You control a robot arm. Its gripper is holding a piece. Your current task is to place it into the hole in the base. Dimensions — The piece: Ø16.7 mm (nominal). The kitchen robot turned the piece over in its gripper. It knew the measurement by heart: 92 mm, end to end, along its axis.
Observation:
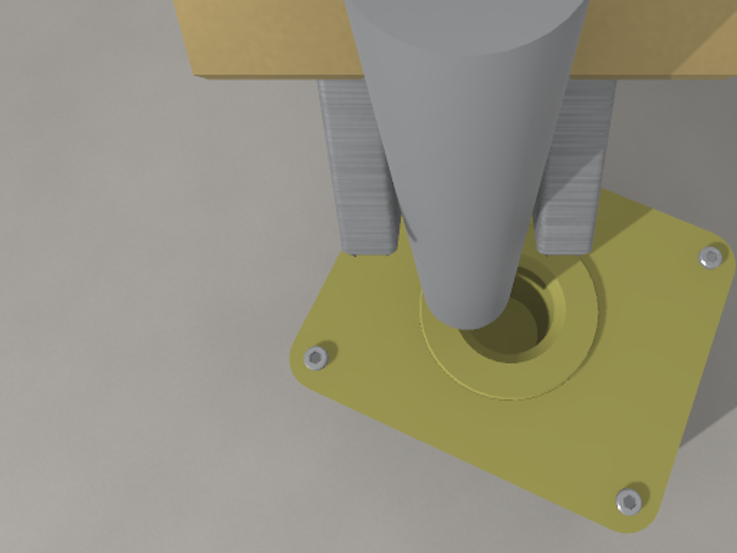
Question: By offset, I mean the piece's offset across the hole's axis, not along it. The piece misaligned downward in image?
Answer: No

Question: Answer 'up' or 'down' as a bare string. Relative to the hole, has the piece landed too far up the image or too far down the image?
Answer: up

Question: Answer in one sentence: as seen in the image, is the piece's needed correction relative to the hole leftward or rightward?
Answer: Its needed correction is rightward.

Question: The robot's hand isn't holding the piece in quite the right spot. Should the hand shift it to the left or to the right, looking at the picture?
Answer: It should shift it to the right.
